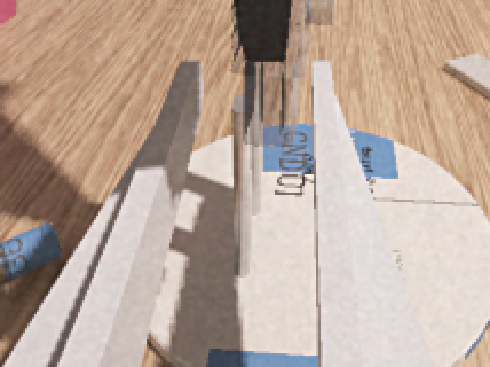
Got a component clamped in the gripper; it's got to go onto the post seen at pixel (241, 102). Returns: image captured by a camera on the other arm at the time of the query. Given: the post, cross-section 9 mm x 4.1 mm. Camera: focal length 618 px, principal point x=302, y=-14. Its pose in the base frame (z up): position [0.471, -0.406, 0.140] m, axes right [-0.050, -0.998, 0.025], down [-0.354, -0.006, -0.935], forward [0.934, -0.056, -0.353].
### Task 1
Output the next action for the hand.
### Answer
Tilt the component's tail end 2° to the near side, pivoting on its bottom. Twist it 2° counterclockwise, as seen from its tail end. Move the component 7.0 mm left and 25.1 mm to the far side. Then push it straight on.
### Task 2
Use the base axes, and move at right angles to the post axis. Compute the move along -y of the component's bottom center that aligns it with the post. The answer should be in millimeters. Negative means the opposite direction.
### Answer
-7.5
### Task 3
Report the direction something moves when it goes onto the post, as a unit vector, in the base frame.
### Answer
[0.00, 0.00, -1.00]
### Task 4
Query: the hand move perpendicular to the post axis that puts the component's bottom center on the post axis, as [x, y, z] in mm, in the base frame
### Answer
[24.9, 7.5, 0.0]
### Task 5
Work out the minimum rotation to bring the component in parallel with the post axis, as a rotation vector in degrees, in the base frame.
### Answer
[0, -2, 0]
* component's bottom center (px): x=272, y=127
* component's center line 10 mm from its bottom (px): x=272, y=84
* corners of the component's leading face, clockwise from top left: x=255, y=108, x=298, y=111, x=290, y=148, x=243, y=145
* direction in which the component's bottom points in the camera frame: [-0.03, 0.95, 0.32]
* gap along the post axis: 9.1 mm
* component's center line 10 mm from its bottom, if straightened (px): x=272, y=85
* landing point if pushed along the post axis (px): x=271, y=163
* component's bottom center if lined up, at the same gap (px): x=241, y=70
